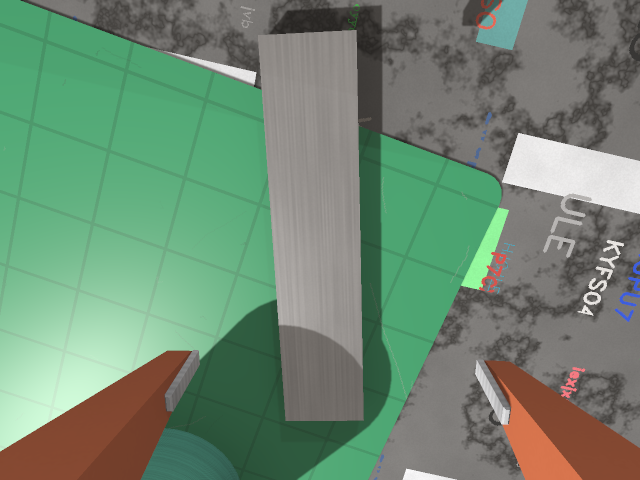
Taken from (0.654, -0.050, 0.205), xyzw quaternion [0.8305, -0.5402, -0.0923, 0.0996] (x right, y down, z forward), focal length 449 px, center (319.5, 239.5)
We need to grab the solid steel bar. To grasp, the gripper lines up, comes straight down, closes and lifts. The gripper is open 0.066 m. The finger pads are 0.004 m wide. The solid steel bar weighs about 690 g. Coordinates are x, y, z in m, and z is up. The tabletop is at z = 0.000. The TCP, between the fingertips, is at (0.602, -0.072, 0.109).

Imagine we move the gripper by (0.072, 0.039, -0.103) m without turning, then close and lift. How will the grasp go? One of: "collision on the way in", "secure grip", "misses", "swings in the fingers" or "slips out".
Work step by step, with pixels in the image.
Open fingertips: (243, 53) and (403, 53)
Their height above the table: 0.006 m
Way in: clear.
The fingers overlap it by 0.006 m from their tips.
Width at the pads: 0.038 m
Once gripped, the pads press on it head-on.
Weight: about 690 g
Center of mass: (317, 245), 0.083 m horizontally from the middle of where it's gripped
That's more twist than the pads can resist.
Answer: swings in the fingers

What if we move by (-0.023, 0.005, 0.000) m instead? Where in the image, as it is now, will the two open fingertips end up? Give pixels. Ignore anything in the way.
(153, 422) and (414, 432)

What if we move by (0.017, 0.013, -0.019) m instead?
(197, 251) and (442, 256)

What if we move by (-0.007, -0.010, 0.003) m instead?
(223, 404) and (501, 414)

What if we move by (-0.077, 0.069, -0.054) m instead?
(11, 379) and (177, 385)

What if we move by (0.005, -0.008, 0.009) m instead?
(227, 372) and (530, 383)

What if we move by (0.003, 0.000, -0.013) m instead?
(218, 322) and (466, 329)

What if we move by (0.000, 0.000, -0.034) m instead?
(232, 301) and (443, 307)
